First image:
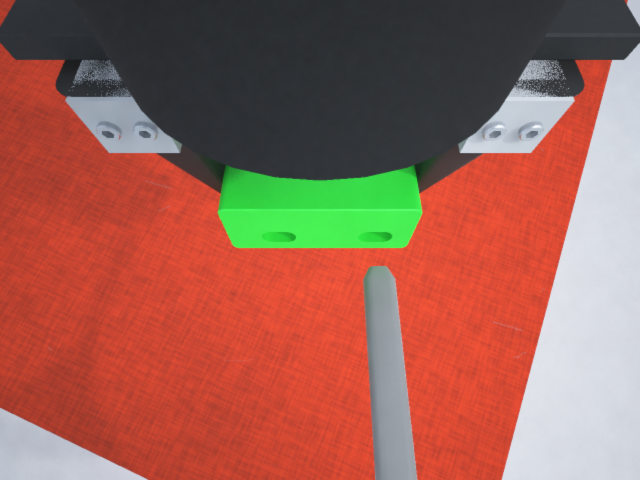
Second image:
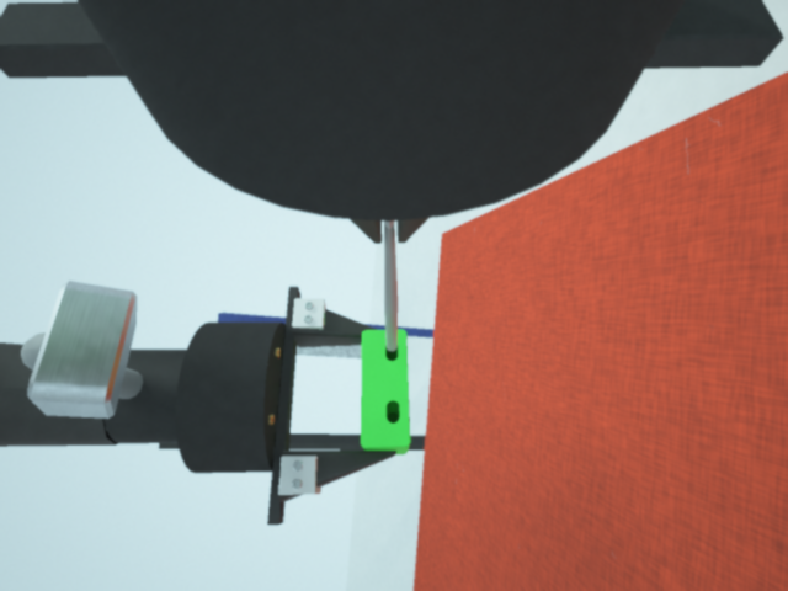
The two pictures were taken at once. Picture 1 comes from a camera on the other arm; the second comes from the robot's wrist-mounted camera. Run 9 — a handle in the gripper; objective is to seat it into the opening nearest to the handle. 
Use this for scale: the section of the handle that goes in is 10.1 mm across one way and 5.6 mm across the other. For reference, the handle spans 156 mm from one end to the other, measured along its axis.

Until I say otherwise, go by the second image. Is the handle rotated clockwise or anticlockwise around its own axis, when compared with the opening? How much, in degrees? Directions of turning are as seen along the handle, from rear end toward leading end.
0°
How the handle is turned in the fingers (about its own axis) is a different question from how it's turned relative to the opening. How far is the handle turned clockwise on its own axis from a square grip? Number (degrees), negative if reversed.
0
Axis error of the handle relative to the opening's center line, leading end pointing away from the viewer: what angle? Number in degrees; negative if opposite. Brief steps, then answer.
If it were straight, the handle would be seen about 18° from end-on
It's seen about 18° from end-on
Its rear end leans 18 - 18 = 0°
=> 0
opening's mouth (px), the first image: [375, 237]
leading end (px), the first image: [378, 268]
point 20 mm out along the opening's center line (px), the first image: [380, 294]
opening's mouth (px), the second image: [391, 350]
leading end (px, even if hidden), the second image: [391, 344]
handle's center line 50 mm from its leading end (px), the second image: [391, 305]
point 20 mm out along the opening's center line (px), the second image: [391, 338]
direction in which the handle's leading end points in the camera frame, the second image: [0.00, 0.42, 0.91]
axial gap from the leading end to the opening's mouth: 11.3 mm
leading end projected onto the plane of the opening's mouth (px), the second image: [391, 350]
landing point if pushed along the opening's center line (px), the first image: [375, 237]
